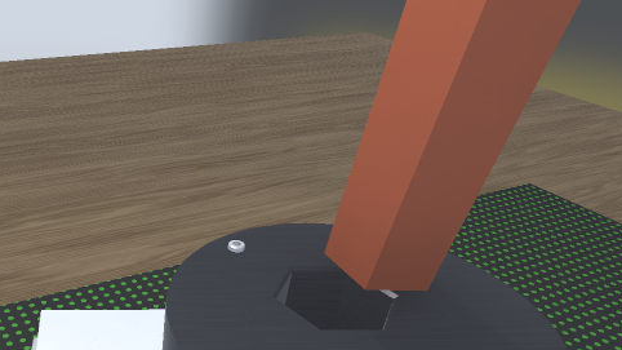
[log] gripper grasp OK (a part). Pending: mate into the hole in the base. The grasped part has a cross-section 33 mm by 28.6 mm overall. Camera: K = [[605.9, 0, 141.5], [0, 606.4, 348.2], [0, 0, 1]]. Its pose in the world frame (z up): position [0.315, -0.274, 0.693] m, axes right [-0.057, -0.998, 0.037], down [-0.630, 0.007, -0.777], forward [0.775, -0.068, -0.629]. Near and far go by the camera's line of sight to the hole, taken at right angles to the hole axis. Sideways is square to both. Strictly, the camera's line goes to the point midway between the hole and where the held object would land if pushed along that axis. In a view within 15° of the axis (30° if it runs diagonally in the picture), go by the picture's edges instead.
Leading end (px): x=382, y=254
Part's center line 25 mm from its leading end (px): x=415, y=177
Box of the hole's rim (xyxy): [278, 268, 393, 327]
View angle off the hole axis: 58.6°
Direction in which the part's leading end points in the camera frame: [-0.02, 0.64, 0.77]
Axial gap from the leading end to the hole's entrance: 8 mm
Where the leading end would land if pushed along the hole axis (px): x=374, y=279
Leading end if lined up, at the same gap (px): x=343, y=269
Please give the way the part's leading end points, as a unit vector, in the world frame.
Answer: [0.19, -0.03, -0.98]
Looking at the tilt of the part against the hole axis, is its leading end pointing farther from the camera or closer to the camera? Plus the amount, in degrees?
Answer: 10.6° farther
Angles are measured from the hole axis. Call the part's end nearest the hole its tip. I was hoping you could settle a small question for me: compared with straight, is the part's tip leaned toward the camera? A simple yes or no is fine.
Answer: No
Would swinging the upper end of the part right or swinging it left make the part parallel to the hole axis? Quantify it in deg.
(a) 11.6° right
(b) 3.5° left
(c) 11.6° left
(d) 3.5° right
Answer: b
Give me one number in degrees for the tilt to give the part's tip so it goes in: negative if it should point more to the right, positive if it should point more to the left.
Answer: -3.5°
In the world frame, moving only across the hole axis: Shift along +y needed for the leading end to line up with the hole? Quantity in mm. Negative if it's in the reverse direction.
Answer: 14
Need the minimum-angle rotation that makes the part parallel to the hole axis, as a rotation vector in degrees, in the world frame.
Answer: [2, 11, 0]
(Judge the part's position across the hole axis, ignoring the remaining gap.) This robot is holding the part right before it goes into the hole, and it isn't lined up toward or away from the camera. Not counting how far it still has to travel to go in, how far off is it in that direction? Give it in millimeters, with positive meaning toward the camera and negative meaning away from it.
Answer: -14 mm
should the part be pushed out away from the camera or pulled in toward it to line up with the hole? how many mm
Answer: pulled in toward the camera, 14 mm
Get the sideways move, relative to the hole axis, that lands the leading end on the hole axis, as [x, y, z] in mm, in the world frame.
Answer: [-8.1, 14.0, 0.0]
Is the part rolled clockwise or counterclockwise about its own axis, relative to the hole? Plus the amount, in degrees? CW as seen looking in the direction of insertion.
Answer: 3.4° clockwise
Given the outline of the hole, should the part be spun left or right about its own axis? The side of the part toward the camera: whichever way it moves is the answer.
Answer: Right
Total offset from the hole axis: 16 mm
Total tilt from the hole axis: 11.1°
